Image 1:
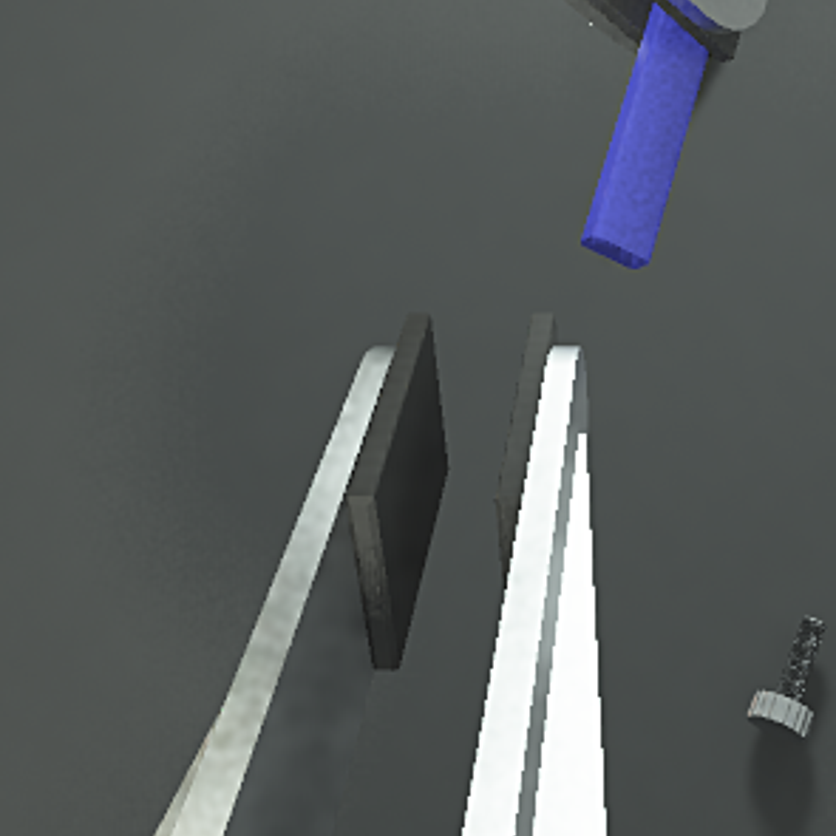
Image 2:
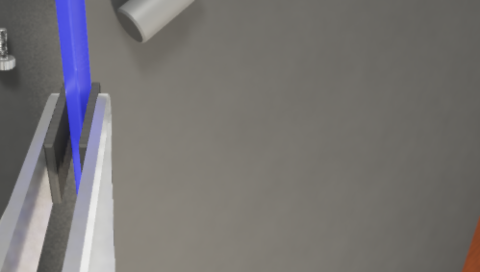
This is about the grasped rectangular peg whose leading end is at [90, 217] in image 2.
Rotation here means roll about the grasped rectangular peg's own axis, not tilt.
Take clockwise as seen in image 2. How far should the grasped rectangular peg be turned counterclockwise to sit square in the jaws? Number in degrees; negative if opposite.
18
